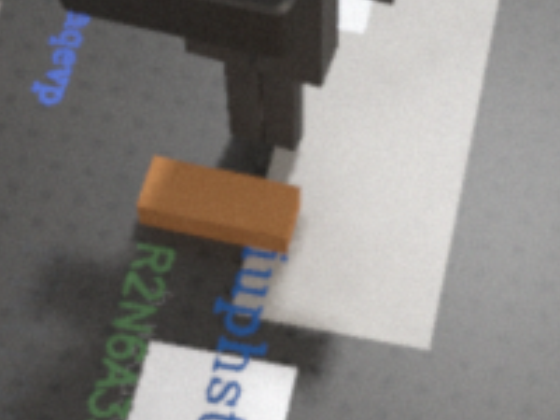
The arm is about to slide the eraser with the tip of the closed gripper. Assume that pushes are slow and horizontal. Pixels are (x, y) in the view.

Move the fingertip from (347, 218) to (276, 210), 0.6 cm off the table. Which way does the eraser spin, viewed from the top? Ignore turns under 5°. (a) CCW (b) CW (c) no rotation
c
